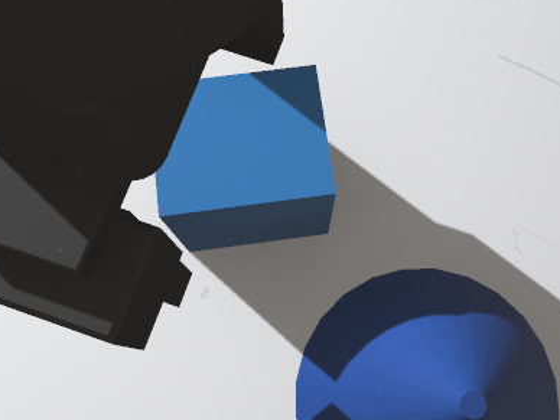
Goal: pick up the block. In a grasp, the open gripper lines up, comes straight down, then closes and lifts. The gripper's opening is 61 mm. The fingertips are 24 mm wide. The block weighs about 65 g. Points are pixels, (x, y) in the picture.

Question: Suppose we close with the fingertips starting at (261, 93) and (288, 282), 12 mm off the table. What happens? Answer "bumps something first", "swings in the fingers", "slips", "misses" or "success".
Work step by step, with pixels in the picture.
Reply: Way in: clear.
The fingers overlap it by 33 mm from their tips.
Width at the pads: 35 mm
Once gripped, the pads press on it head-on.
Weight: about 65 g
Center of mass: (246, 166), 7 mm horizontally from the middle of where it's gripped
The pads can hold that.
Answer: success
